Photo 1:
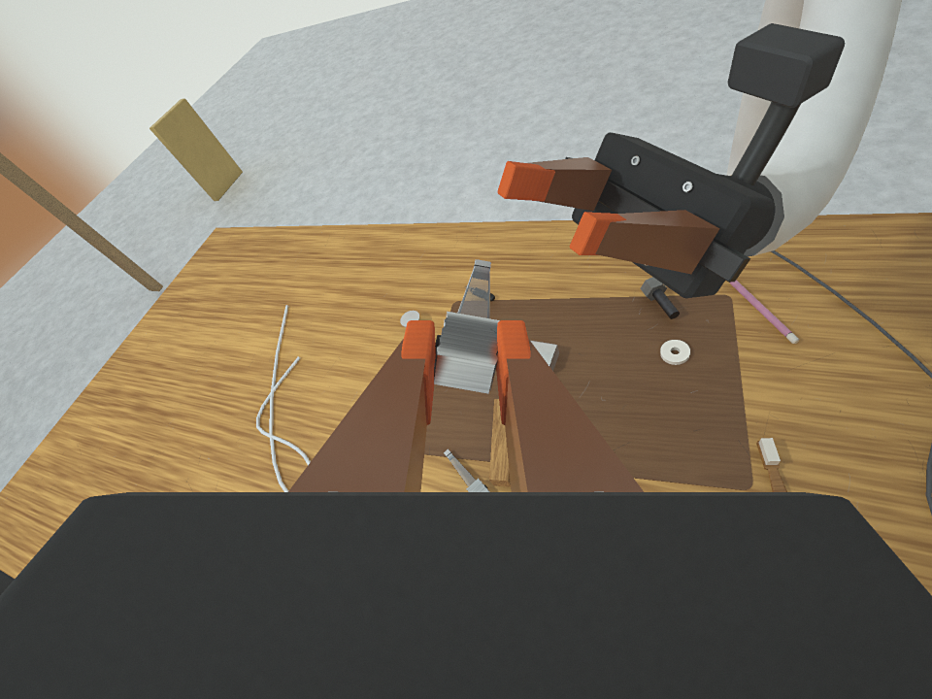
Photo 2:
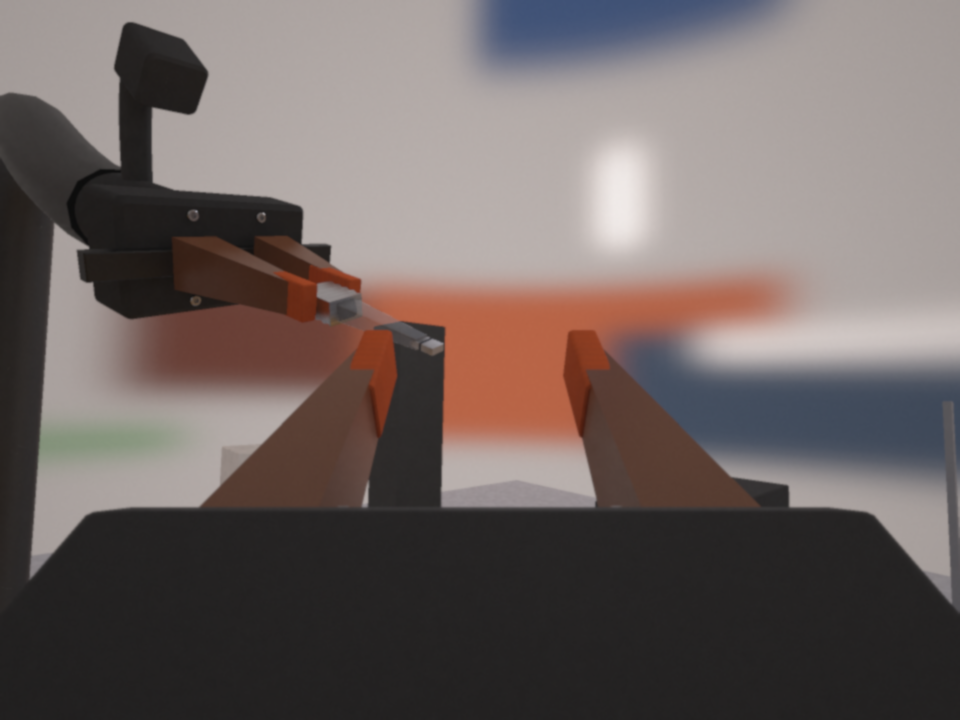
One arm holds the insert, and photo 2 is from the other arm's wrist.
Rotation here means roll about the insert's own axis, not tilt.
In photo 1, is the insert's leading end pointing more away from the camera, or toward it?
away
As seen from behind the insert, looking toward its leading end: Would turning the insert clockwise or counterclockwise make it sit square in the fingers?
counterclockwise
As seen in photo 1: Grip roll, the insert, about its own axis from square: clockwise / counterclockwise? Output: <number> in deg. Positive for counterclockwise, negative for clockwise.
-8.2
